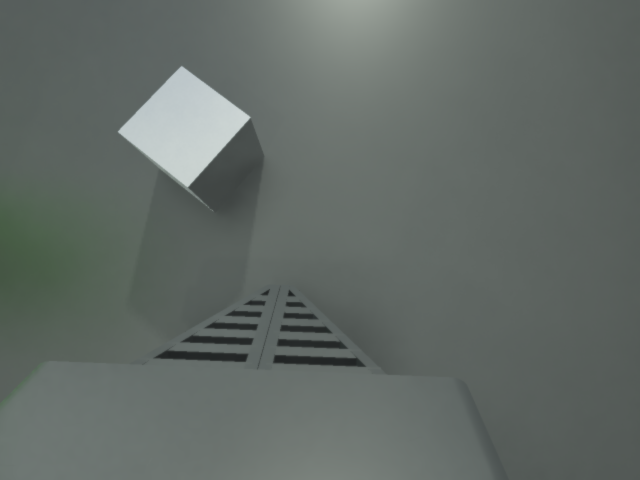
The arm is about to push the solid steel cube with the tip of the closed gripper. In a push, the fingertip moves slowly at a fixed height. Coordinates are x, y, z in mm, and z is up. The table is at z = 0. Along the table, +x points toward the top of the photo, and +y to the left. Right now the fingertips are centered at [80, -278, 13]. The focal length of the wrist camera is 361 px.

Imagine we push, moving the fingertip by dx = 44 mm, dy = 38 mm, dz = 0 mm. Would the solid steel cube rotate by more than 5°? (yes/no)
yes

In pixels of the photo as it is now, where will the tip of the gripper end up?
[184, 185]

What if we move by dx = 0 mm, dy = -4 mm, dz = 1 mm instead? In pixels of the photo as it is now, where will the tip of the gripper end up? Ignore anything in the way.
[292, 298]

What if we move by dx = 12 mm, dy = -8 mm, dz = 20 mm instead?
[300, 257]
